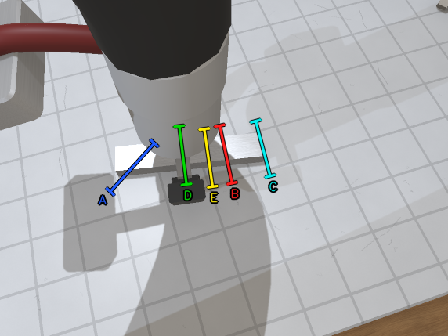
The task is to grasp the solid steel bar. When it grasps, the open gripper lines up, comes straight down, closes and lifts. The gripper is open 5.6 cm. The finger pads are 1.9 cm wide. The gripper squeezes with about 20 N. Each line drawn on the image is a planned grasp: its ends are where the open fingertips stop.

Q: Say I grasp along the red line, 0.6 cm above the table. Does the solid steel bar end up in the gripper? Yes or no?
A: Yes
